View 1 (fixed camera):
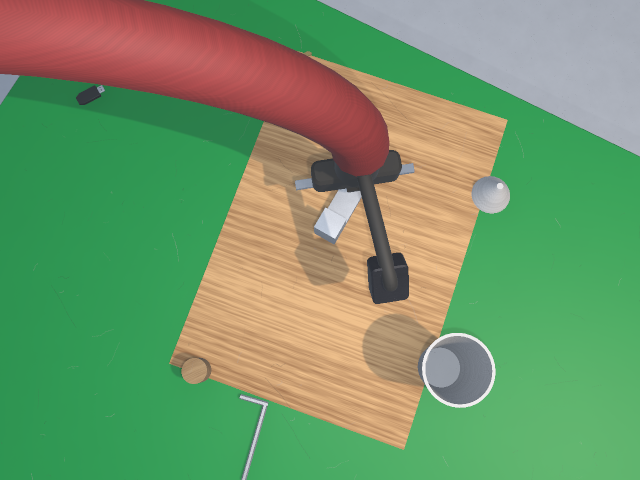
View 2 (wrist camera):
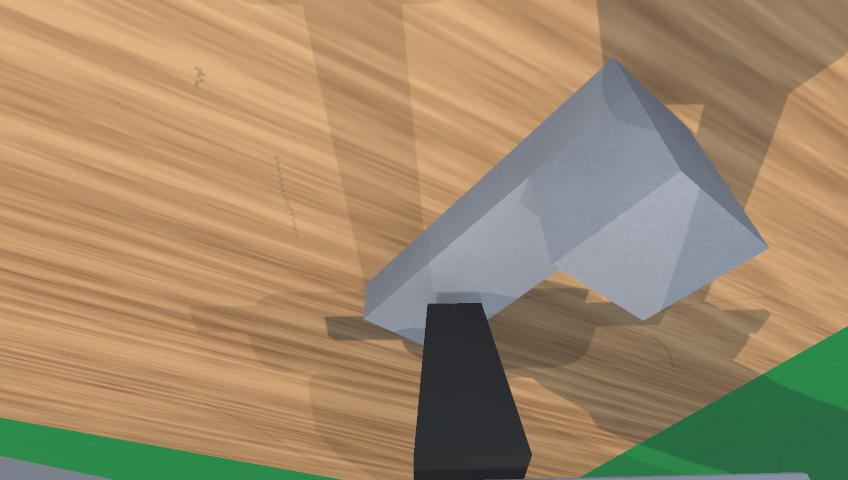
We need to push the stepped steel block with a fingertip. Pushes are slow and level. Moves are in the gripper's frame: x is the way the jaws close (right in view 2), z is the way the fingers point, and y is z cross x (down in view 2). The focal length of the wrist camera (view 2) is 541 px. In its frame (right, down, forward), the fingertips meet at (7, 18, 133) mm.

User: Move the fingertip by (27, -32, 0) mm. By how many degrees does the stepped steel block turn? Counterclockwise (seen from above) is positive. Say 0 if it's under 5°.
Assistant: 0

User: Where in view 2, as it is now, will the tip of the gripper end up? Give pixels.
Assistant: (591, 213)

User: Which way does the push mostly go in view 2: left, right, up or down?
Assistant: right
